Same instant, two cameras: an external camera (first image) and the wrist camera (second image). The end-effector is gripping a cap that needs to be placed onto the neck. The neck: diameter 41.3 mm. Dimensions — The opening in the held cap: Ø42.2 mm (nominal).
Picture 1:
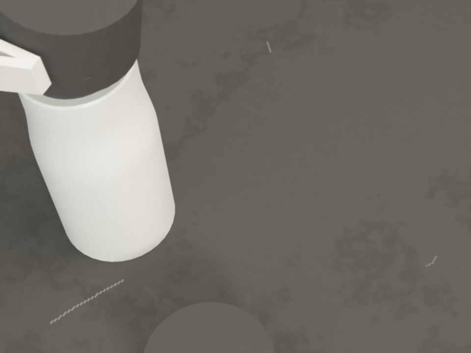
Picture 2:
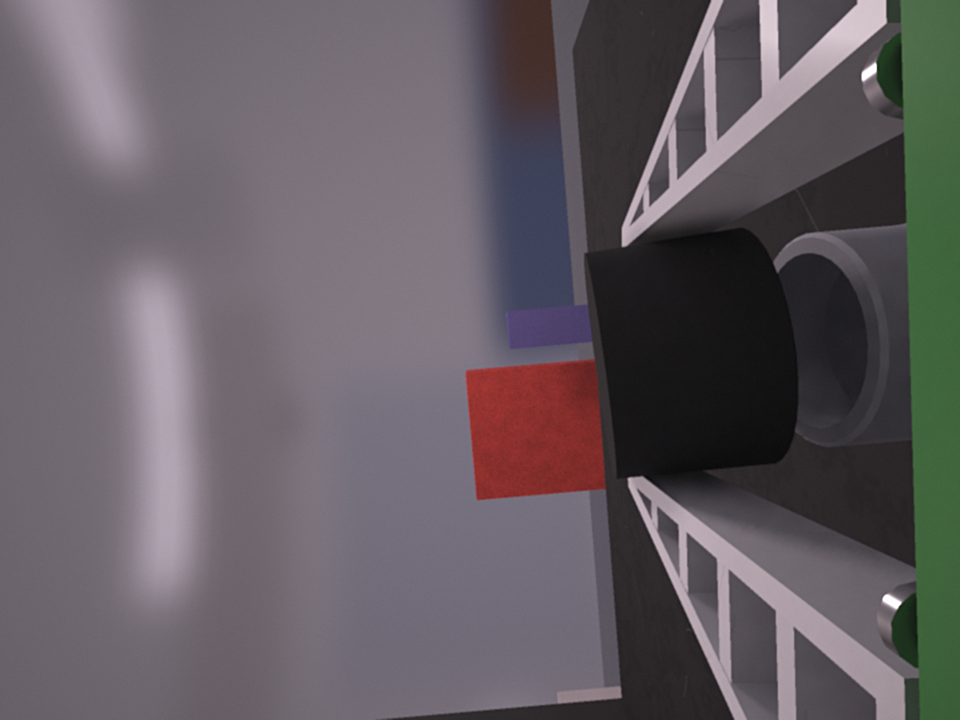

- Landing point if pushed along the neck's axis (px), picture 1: (75, 60)
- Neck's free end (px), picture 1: (72, 59)
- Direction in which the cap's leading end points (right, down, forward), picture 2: [0.98, -0.13, -0.17]
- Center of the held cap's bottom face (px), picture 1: (68, 38)
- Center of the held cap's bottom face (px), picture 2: (750, 345)
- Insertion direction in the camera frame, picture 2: [1.00, -0.09, 0.00]
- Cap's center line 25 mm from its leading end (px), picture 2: (621, 362)
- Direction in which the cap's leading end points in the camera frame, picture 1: [-0.12, 0.52, 0.85]

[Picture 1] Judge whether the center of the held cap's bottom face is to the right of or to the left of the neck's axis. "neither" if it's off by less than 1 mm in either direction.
neither

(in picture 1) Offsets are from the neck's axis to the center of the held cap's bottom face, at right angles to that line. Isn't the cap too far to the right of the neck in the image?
Yes
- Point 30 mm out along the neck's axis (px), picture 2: (654, 354)

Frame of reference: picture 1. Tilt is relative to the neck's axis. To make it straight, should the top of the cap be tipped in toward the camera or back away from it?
It should be tipped 5 degrees back away from the camera.
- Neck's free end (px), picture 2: (807, 340)
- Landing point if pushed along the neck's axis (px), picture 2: (804, 340)
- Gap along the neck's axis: 10.6 mm

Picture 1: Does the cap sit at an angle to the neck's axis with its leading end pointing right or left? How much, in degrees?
Left, 9°

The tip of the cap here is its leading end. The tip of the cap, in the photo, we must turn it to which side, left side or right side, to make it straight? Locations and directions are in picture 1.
right
